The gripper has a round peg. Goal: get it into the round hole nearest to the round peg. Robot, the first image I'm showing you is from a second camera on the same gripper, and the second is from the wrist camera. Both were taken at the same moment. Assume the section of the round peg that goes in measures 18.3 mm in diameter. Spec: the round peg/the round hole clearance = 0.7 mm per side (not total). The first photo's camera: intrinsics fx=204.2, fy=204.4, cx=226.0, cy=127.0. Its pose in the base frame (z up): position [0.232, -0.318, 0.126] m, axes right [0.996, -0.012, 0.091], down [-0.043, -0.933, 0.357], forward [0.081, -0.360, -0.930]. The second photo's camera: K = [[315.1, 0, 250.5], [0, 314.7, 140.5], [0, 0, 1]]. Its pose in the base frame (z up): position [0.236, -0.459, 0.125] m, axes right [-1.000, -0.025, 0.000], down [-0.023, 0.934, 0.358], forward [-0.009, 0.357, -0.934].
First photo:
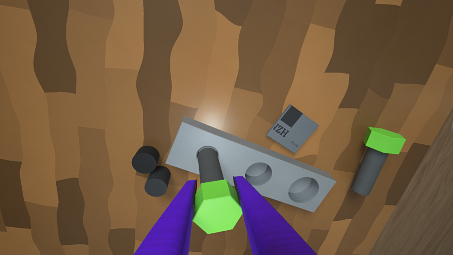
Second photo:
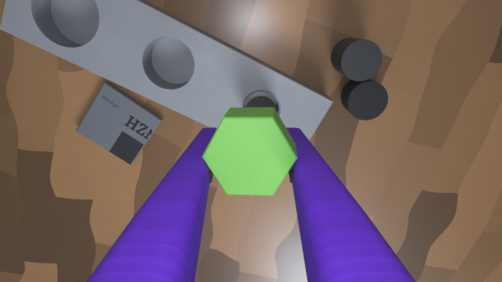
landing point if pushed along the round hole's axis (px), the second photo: (261, 111)
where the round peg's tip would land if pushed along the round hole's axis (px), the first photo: (207, 155)
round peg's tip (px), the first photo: (207, 156)
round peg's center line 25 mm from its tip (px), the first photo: (210, 172)
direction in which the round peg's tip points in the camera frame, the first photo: [-0.18, -0.40, 0.90]
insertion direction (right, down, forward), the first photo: [-0.09, -0.36, 0.93]
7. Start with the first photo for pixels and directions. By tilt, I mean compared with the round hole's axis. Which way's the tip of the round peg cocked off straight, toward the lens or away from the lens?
Toward
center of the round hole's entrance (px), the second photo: (261, 109)
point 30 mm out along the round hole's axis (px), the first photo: (207, 174)
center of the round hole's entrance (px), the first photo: (207, 156)
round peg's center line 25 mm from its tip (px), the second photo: (258, 123)
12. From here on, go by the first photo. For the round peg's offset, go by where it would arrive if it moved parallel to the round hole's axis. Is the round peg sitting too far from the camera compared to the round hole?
No
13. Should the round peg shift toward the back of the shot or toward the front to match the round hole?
Toward the back
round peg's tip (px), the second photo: (261, 112)
